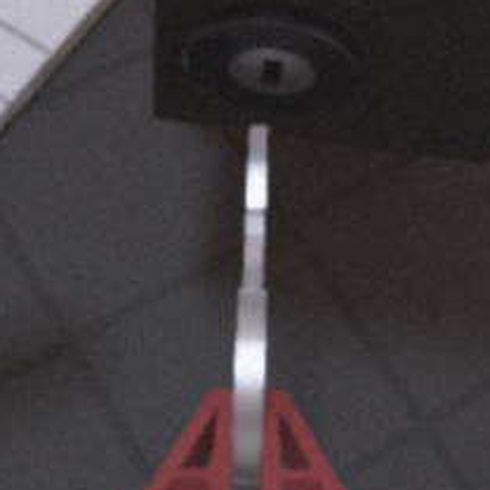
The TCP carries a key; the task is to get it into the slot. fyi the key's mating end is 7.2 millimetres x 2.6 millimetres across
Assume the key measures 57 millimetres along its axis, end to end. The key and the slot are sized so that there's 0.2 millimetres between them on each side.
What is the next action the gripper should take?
Tilt the key's tail end 4 degrees to the left and 9 degrees away from the viewer, pivoting on its tip. Twist it 3 degrees clockwise, as seen from its tail end. Shift the key 0.001 m to the right and 0.008 m toward the viewer. Then guide it straight in.
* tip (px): [258, 129]
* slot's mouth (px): [271, 72]
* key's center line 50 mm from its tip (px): [247, 426]
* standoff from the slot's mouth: 0.006 m
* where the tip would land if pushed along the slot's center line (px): [263, 95]
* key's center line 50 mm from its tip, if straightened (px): [218, 442]
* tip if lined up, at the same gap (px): [267, 107]
